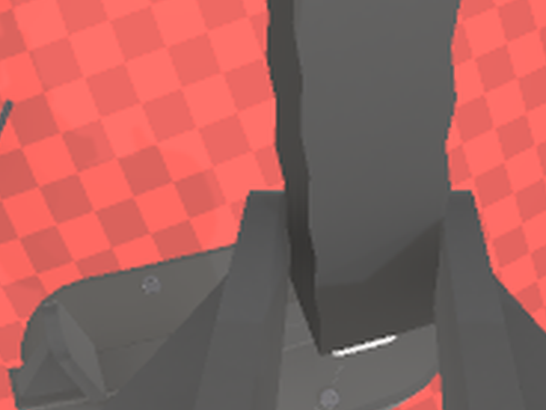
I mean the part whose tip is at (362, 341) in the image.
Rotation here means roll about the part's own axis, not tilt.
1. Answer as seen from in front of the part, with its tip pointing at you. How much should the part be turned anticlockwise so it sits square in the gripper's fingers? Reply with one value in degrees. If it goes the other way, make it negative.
19.3

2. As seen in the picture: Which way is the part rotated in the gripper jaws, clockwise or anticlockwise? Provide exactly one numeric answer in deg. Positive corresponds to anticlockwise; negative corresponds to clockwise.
19.3
